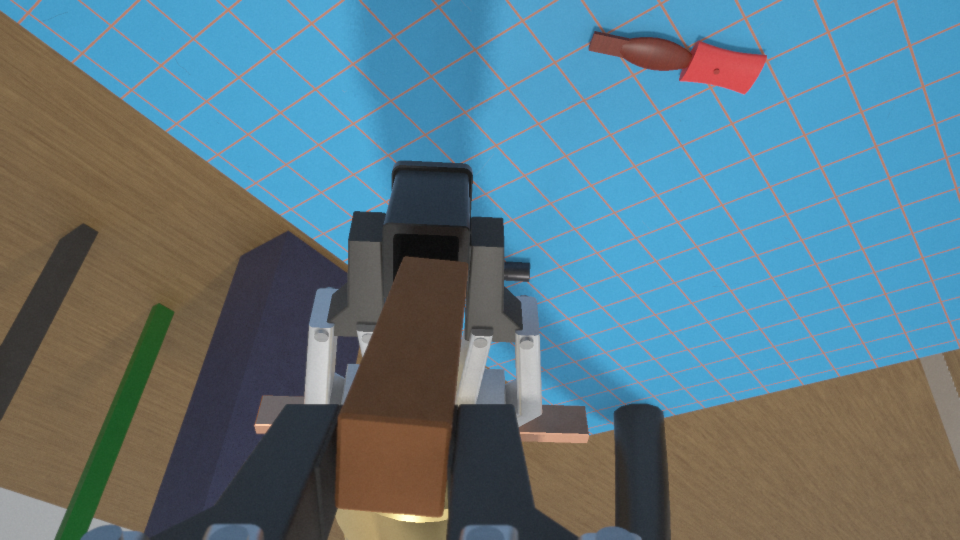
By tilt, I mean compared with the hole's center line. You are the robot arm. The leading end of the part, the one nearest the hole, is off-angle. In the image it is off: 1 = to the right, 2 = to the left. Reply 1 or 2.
1
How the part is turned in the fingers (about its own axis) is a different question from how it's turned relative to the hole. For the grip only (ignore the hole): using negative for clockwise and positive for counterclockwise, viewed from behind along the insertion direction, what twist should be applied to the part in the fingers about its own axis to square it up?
6°
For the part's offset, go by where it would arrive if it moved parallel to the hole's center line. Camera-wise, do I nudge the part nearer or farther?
nearer
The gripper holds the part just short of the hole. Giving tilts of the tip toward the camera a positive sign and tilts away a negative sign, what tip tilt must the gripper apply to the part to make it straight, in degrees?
+8°
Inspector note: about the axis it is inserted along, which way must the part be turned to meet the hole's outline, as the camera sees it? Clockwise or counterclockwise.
counterclockwise
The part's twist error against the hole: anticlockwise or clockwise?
The twist error is clockwise.
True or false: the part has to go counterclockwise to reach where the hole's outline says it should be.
True.
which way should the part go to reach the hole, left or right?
left
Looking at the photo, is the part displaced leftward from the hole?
No
